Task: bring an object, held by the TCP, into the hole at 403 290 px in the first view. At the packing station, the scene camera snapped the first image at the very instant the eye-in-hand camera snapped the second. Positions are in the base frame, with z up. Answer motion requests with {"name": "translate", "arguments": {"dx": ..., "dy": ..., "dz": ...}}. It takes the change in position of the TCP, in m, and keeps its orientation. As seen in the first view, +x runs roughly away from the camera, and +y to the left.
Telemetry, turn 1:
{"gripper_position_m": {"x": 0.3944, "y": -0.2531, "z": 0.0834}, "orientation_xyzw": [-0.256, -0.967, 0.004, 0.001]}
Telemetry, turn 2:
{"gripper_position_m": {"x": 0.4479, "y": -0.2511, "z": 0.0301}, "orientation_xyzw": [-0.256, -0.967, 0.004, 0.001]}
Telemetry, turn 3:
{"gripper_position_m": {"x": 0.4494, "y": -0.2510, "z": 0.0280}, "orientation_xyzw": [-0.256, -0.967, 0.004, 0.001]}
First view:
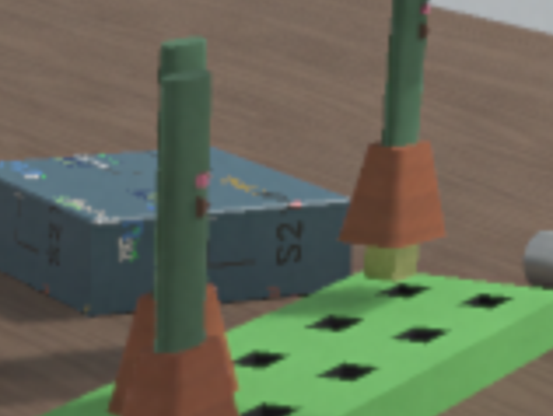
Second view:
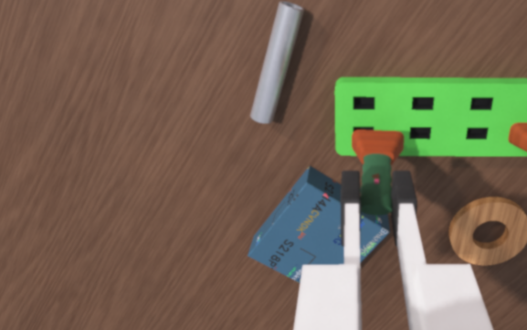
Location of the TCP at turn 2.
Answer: {"x": 0.4479, "y": -0.2511, "z": 0.0301}
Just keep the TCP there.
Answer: {"name": "translate", "arguments": {"dx": 0.0000, "dy": 0.0000, "dz": 0.0000}}
